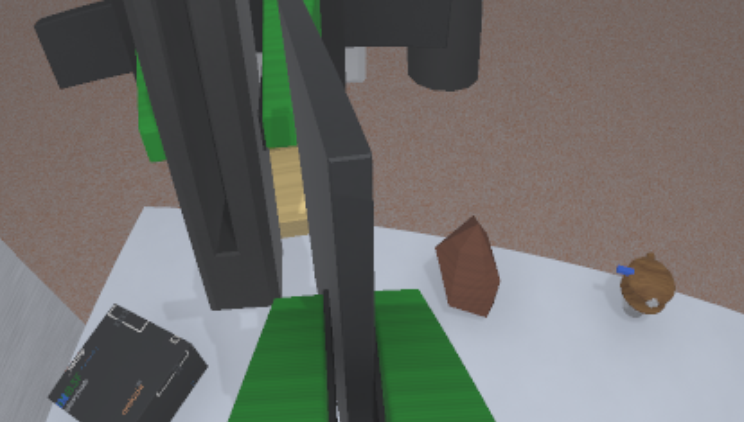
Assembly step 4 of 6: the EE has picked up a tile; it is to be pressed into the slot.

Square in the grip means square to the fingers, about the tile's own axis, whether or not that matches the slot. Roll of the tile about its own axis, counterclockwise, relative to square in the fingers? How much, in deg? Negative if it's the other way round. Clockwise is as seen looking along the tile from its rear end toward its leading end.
0
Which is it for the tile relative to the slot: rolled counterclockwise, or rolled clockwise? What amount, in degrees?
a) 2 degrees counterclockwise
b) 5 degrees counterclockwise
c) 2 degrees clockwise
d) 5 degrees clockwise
a
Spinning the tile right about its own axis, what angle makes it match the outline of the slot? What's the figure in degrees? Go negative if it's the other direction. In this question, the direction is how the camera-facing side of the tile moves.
2
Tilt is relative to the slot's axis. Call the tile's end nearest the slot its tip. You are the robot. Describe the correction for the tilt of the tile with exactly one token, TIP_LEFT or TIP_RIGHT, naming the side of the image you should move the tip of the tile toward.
TIP_RIGHT
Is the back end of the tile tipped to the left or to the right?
right
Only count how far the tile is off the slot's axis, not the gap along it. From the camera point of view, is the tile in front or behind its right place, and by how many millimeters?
Behind, 3.9 mm
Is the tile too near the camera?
No
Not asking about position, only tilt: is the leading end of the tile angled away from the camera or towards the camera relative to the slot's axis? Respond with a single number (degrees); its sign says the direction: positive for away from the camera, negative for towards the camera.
1
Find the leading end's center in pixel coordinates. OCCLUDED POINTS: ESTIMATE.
[308, 155]
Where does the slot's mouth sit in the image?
[196, 123]
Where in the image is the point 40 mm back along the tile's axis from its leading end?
[350, 347]
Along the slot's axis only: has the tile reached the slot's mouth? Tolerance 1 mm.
Yes
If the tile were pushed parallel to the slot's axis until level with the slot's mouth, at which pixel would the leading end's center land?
[308, 154]
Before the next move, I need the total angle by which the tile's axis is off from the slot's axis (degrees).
6 degrees
